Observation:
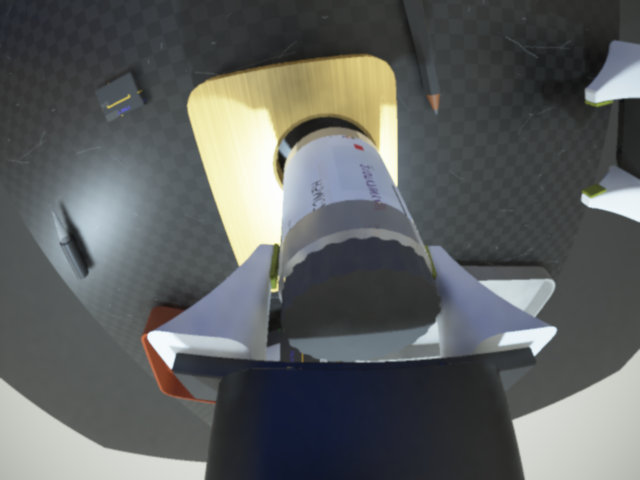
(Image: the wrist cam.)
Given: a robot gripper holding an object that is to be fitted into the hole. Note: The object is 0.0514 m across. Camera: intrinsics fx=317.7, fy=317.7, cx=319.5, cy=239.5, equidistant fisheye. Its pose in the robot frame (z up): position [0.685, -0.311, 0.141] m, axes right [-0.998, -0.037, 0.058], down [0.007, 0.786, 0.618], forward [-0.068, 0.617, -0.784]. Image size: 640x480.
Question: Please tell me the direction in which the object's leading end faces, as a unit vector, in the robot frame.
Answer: [0.00, -0.05, -1.00]
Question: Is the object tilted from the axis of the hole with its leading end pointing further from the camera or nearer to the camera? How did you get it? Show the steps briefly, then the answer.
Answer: If it were straight, the object would be seen about 27° from end-on
It's seen about 29° from end-on
Its back end leans 29 - 27 = 2° further from the camera, so its leading end points nearer to the camera
So: nearer
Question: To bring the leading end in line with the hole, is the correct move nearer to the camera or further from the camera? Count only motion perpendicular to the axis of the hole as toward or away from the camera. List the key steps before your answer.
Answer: Leading end at [334, 172], hole at [326, 165]
Gap along the axis ≈ 7.4 mm
Pushed straight in, it lands at [332, 166]
Its miss has a component of 2.5 px further from the camera
Scale that way ≈ 1.67 px/mm
Offset = 2.5 / 1.67 = 1.5 mm
So: nearer
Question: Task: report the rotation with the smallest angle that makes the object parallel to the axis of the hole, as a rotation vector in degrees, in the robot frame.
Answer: [3, 0, 0]
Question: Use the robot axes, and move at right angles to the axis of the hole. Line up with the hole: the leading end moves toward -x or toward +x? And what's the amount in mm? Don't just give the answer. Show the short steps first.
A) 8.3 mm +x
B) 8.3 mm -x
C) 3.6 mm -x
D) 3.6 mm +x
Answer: Move to the right ≈ -3.4 mm, along [-0.97, -0.23, 0.00]
Move further from the camera ≈ -1.5 mm, along [-0.23, 0.97, 0.00]
x: -3.4 × -0.97 + -1.5 × -0.23 = 3.6 mm
So: D
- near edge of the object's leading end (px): [325, 130]
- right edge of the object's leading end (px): [378, 164]
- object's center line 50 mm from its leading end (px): [346, 233]
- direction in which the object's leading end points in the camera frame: [-0.06, -0.65, 0.75]
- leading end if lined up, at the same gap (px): [327, 170]
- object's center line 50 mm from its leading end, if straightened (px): [346, 229]
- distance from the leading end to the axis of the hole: 3.7 mm
